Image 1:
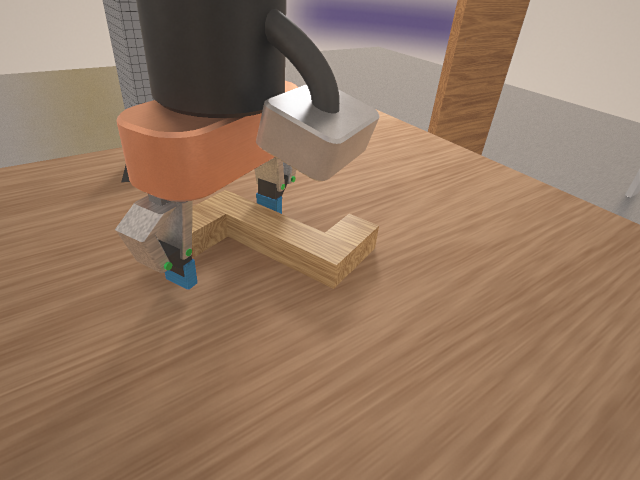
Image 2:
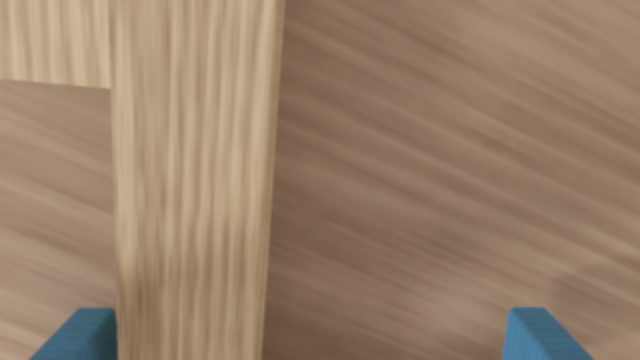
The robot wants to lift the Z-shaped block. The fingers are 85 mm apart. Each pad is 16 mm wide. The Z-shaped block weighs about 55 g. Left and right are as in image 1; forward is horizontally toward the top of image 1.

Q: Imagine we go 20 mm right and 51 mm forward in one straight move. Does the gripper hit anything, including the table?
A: Yes.
